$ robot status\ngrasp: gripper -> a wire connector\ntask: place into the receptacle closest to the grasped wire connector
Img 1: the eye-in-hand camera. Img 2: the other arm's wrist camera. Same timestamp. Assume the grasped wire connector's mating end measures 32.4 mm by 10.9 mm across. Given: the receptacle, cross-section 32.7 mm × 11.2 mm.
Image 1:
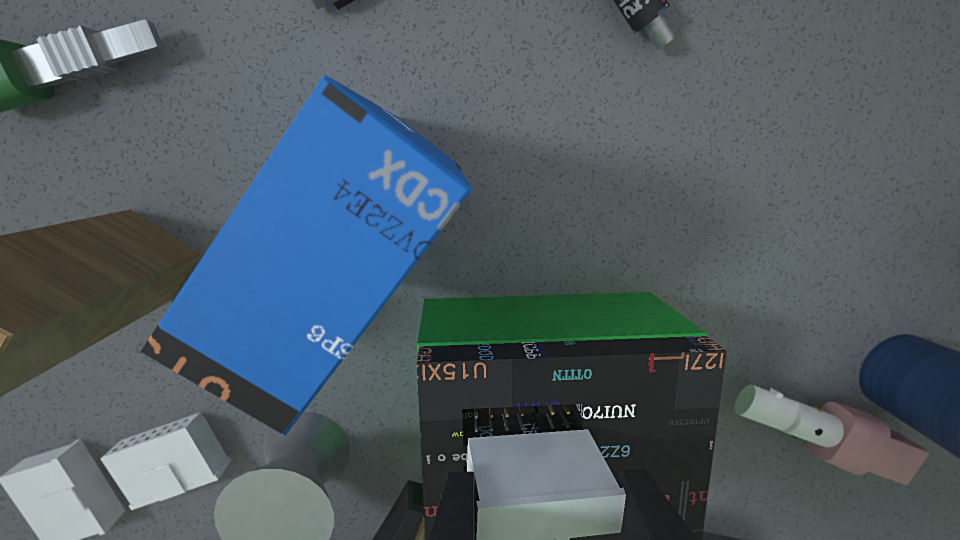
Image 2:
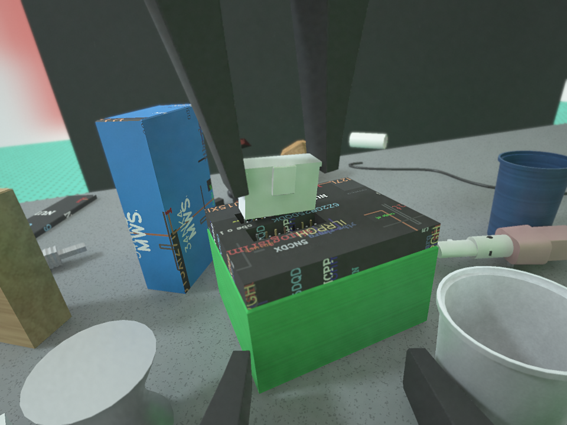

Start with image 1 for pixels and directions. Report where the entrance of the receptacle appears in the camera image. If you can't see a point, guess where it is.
[523, 424]
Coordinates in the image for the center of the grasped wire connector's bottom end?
[527, 449]
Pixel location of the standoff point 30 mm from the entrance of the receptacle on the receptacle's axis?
[545, 506]
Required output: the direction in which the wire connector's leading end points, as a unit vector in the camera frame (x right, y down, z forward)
[-0.15, -0.35, 0.93]
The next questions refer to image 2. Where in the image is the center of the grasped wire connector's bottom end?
[277, 209]
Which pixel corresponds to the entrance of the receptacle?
[271, 210]
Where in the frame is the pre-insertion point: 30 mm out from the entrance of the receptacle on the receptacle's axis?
[265, 147]
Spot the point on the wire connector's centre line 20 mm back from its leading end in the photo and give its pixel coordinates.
[278, 167]
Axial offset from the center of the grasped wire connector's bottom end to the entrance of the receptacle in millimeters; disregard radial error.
2.9 mm
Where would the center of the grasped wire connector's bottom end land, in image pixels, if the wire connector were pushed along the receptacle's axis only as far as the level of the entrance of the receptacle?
[277, 215]
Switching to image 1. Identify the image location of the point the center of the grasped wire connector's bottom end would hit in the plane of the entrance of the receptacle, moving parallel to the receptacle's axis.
[525, 443]
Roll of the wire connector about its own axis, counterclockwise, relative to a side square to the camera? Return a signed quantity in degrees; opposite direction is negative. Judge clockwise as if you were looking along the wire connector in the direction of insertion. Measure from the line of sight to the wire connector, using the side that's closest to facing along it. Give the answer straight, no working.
-19
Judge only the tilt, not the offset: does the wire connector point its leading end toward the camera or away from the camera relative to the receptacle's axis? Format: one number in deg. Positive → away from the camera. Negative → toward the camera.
-7
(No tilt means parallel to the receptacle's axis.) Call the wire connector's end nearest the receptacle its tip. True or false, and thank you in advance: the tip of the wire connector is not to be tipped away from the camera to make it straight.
False
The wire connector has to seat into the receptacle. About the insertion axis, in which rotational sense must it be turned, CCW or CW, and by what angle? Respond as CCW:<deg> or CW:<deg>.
CCW:2
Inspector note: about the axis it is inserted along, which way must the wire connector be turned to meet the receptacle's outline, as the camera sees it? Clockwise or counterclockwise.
counterclockwise
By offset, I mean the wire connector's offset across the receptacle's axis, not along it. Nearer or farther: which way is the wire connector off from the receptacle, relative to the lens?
Farther
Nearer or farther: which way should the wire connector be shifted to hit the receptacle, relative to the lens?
Nearer
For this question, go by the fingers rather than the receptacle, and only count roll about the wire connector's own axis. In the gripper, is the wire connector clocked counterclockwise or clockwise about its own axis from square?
clockwise
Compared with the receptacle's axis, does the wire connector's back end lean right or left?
right
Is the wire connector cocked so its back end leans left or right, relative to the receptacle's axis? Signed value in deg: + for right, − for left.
3
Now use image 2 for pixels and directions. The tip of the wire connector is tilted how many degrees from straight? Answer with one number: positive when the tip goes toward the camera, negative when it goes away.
-4°
